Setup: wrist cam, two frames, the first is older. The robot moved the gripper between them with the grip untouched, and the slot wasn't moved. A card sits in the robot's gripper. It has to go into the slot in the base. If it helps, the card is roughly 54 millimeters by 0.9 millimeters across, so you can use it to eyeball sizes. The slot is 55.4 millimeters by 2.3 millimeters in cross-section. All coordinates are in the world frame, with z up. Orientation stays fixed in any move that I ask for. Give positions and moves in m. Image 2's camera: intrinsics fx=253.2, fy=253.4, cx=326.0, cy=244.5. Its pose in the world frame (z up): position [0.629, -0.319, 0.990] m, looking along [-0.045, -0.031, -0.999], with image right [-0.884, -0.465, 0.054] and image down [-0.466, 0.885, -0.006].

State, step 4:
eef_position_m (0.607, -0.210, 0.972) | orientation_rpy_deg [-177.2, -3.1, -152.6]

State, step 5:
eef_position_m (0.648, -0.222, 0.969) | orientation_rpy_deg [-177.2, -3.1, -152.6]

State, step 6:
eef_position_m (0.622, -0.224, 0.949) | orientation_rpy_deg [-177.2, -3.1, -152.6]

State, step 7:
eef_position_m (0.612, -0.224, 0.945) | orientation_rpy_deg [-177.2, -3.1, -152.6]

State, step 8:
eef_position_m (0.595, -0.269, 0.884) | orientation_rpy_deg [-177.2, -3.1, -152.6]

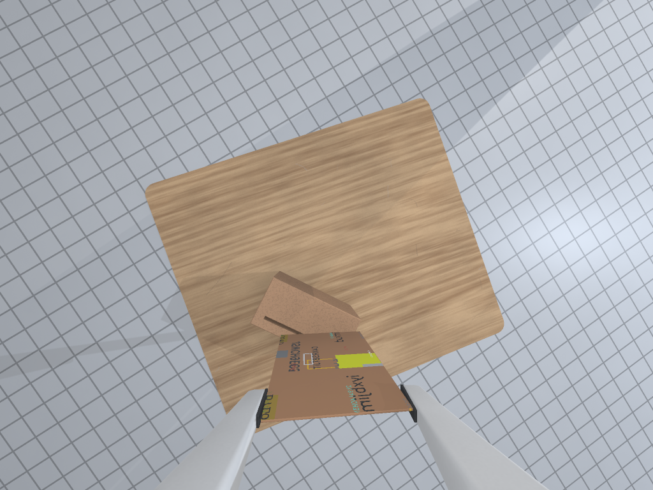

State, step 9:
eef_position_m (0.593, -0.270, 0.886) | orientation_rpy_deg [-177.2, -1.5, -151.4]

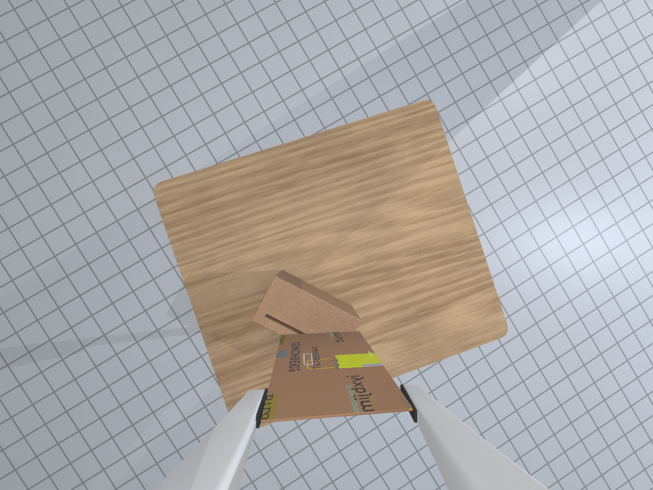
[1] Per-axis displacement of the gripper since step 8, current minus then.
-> (-0.002, -0.001, 0.002)
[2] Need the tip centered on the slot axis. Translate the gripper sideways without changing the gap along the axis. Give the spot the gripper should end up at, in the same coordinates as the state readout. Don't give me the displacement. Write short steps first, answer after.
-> Now at (0.593, -0.270, 0.886)
Move by (0.012, 0.007, 0.000)
x: 0.593 + 0.012 = 0.605
y: -0.270 + 0.007 = -0.263
z: 0.886 + 0.000 = 0.886
So: (0.605, -0.263, 0.886)
